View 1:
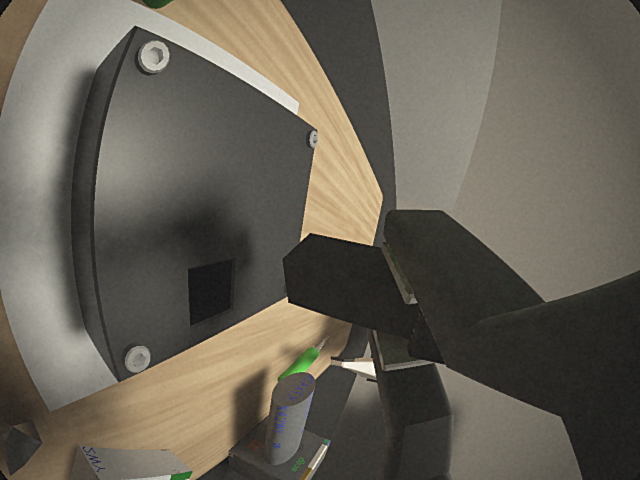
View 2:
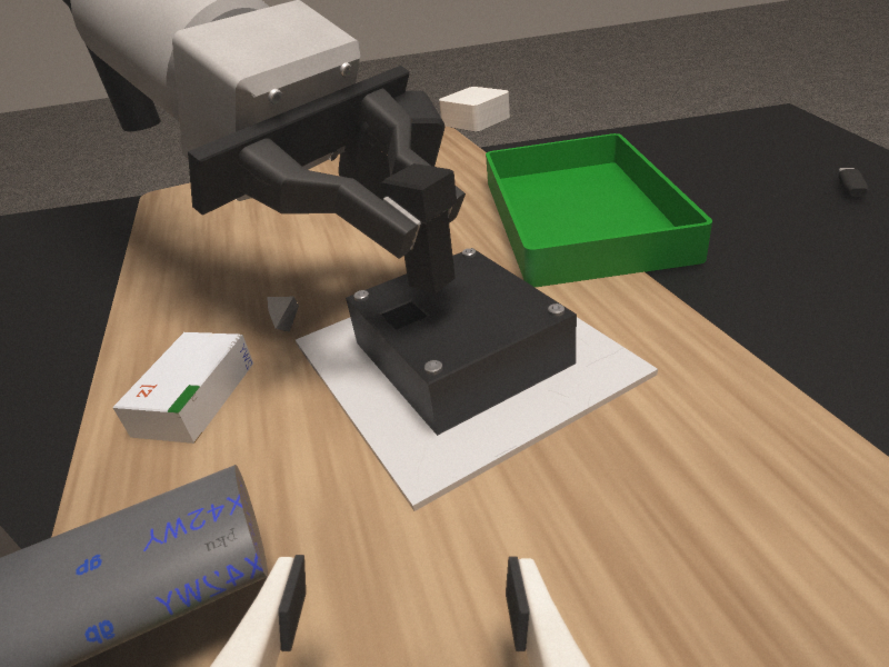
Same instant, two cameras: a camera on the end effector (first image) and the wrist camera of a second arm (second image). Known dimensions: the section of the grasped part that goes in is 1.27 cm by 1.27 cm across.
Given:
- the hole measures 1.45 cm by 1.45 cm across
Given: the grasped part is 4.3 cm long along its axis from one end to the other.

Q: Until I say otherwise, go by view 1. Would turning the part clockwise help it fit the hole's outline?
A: Yes.
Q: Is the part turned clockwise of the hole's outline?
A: No.
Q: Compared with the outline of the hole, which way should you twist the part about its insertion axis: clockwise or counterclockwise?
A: Twist it clockwise.
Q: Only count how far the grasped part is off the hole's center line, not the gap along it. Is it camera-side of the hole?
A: No.
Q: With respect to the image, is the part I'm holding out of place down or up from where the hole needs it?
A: up
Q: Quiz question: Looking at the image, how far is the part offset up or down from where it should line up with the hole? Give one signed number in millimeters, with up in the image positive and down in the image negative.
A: +13 mm
